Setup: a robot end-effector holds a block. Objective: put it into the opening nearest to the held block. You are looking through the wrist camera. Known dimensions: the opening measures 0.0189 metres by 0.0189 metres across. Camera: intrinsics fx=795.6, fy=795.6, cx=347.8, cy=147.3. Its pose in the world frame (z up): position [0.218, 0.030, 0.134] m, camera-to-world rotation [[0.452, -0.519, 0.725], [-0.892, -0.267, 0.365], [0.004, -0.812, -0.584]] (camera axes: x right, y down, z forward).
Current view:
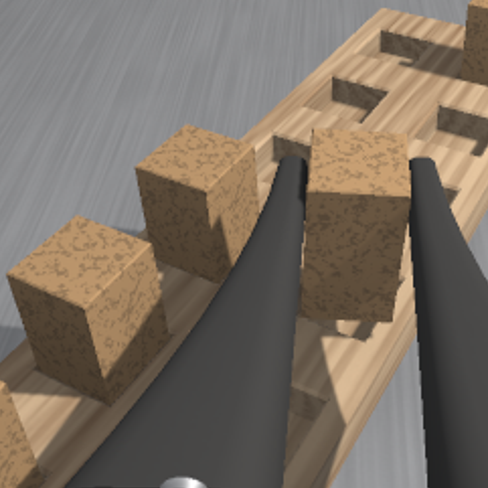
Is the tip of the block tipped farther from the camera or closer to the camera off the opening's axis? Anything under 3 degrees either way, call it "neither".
neither
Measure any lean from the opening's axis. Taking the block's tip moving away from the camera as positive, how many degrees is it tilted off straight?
2°
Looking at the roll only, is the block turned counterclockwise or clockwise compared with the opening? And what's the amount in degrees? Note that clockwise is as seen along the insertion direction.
counterclockwise, 26 degrees
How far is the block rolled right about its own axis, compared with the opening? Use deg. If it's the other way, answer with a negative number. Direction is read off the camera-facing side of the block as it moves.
26
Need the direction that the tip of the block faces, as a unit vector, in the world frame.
[0.01, 0.07, -1.00]
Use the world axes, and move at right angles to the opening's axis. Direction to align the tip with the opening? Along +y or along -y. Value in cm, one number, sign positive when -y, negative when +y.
-0.26
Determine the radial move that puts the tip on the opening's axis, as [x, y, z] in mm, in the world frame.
[3.1, 2.6, 0.0]
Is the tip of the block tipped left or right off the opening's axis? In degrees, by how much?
left, 4 degrees
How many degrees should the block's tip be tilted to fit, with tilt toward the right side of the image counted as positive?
4°
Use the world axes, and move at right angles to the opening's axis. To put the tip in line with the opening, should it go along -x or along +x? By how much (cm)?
+x, 0.31 cm
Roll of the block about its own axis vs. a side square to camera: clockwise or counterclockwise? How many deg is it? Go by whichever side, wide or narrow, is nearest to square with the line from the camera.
counterclockwise, 3 degrees
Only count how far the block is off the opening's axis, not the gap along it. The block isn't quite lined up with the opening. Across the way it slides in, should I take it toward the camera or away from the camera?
away
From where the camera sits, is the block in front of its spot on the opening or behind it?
in front
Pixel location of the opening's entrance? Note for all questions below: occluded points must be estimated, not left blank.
(342, 292)
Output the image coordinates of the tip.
(347, 287)
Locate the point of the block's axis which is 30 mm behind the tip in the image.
(358, 174)
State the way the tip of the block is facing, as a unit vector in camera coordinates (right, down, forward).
[-0.07, 0.79, 0.61]
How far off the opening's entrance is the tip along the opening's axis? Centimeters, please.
0.55 cm
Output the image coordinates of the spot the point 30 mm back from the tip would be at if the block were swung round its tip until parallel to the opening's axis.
(347, 170)
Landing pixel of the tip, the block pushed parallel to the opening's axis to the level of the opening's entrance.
(347, 306)
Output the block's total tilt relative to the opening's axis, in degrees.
4 degrees
